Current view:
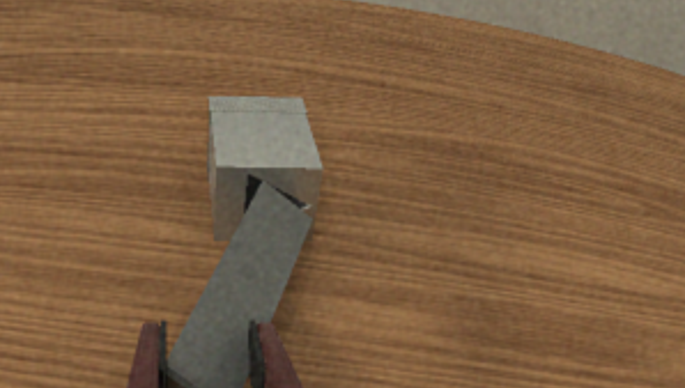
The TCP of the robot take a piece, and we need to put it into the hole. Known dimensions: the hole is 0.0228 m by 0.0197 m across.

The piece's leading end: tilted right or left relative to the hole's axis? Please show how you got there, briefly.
Leading end at (278, 207)
50 mm back along its center line: (225, 319)
If it were straight, that would be at (301, 327)
The difference has a component of 73.6 px left
At about 4.01 px/mm, that's 73.6 / 4.01 = 18.4 mm
Its tail end leans asin(18.4 / 50) = 22° that way, so its leading end points right
Answer: Right
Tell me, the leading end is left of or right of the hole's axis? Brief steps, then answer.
Leading end at (278, 207), hole at (266, 205)
Gap along the axis ≈ 3.9 mm
Pushed straight in, it lands at (277, 200)
Its miss has a component of 11.5 px right
Scale that way ≈ 3.26 px/mm
Offset = 11.5 / 3.26 = 3.5 mm
Answer: Right
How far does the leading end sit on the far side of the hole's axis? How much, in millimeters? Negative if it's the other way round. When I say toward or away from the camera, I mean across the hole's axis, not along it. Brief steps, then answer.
Leading end at (278, 207), hole at (266, 205)
Gap along the axis ≈ 3.9 mm
Pushed straight in, it lands at (277, 200)
Its miss has a component of 3.3 px towards the camera
Scale that way ≈ 2.62 px/mm
Offset = 3.3 / 2.62 = 1.3 mm
Answer: -1.3
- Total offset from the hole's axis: 3.8 mm
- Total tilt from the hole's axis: 22 degrees
